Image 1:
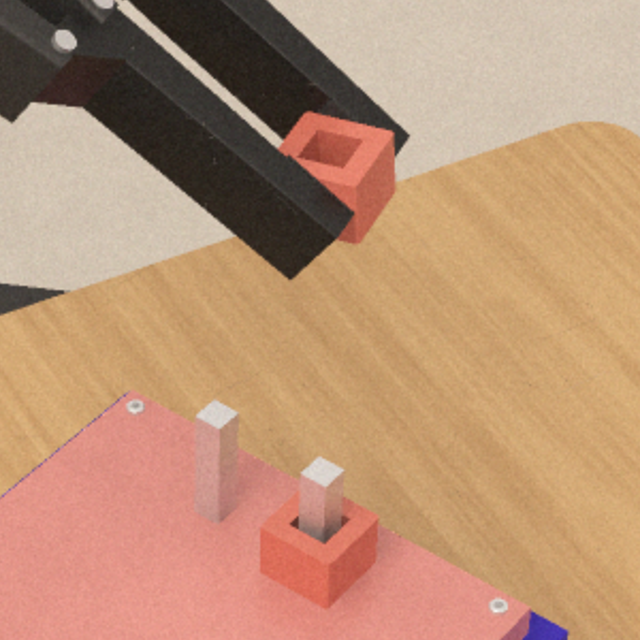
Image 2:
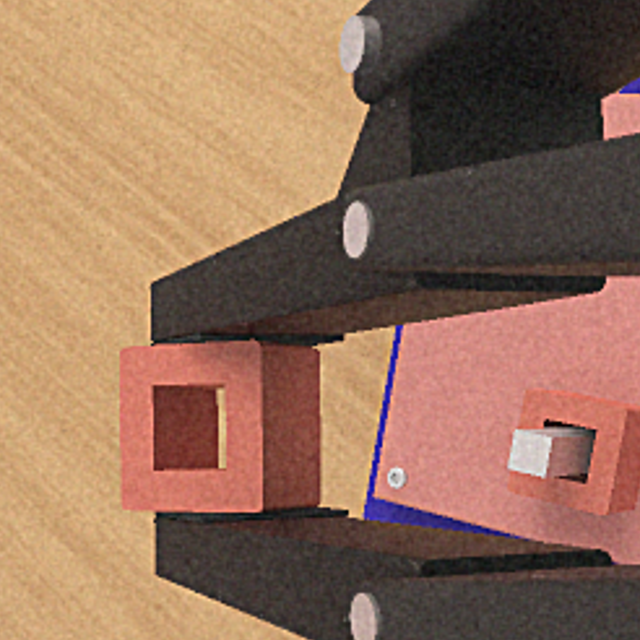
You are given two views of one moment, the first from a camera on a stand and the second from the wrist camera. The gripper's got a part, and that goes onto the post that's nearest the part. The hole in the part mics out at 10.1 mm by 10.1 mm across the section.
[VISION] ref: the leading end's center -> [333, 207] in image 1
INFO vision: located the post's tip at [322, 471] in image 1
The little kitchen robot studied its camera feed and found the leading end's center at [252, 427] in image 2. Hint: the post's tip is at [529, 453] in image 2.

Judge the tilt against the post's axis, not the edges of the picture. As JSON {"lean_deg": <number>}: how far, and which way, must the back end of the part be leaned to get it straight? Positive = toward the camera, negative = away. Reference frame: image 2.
{"lean_deg": -5}

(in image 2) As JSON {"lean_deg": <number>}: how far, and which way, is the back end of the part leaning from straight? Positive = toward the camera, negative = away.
{"lean_deg": 5}

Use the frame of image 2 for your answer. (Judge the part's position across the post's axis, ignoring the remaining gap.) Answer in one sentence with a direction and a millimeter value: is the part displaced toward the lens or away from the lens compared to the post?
It is displaced 1.8 mm away from the lens.

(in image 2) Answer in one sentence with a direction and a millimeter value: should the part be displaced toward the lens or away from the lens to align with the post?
It should be displaced 1.8 mm toward the lens.

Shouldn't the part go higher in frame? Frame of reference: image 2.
No

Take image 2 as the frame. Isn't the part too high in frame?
Yes

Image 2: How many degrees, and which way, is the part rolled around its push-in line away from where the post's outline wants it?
13° counterclockwise.

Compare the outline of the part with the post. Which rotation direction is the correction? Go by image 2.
Clockwise
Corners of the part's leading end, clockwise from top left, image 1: [309, 169], [397, 190], [358, 246], [269, 224]
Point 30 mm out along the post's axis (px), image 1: [327, 373]
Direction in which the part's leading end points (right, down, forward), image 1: [-0.01, 0.76, 0.65]
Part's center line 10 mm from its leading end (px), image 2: [210, 427]
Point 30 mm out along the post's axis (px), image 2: [451, 458]
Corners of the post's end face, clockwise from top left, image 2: [514, 429], [552, 437], [544, 477], [507, 468]
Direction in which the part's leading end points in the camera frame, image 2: [0.52, 0.02, 0.85]
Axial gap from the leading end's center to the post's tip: 81.3 mm
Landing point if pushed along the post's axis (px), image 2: [518, 423]
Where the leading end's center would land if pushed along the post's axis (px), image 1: [320, 489]
